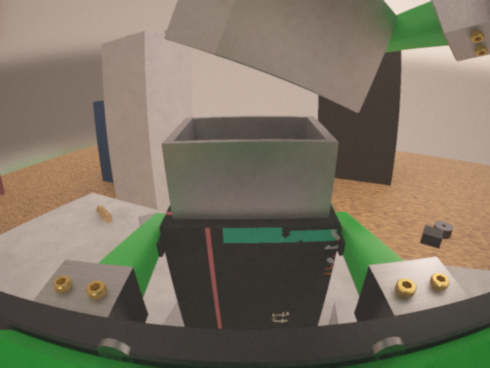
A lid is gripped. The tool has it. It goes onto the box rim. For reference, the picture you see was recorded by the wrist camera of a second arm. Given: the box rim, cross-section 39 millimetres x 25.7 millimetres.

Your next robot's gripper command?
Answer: Tilt the lid's back end 21° left and 2° closer to the camera, pivoting on its leading end. Twist it 33° clockwise, as seen from its back end. Move the lid 3.7 mm left and 0.9 mm farther from the camera. Then slide it straight on.
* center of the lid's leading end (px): (264, 72)
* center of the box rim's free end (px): (249, 126)
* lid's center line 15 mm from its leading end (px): (286, 16)
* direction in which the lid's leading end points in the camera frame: [-0.35, 0.85, 0.39]
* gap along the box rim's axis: 14.0 mm
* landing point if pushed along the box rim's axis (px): (264, 127)
